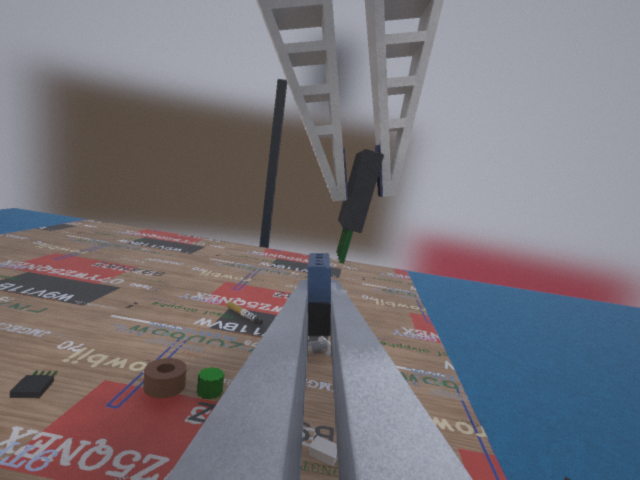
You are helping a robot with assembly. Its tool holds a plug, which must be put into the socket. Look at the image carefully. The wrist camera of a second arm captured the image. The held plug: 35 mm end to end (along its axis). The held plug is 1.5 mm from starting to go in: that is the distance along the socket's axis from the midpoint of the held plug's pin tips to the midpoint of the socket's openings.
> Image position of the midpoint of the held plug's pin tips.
[339, 257]
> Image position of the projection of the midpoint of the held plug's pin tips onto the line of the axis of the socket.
[319, 254]
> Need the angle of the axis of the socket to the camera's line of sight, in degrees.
78 degrees
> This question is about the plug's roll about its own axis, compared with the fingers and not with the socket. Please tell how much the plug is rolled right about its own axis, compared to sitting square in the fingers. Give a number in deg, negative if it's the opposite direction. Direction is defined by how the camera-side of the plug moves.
0
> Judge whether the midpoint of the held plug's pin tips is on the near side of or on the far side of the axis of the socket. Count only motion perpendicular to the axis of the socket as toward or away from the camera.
near side
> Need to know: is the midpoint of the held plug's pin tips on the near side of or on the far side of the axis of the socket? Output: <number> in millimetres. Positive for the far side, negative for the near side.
-4.8
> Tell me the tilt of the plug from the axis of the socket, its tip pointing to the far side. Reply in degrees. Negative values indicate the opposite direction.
0
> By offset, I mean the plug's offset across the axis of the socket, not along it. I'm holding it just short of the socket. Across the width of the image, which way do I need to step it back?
To the left.
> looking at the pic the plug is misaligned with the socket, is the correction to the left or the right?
to the left
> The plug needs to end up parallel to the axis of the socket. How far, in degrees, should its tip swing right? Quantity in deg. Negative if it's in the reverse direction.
15
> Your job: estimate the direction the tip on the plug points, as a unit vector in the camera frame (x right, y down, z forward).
[-0.26, 0.95, 0.17]
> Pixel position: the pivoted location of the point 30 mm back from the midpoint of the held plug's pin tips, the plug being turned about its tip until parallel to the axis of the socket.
[340, 166]
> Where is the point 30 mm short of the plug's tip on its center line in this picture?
[364, 169]
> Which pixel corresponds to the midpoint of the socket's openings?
[319, 259]
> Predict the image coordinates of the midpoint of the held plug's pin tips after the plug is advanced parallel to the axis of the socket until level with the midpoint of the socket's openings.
[339, 262]
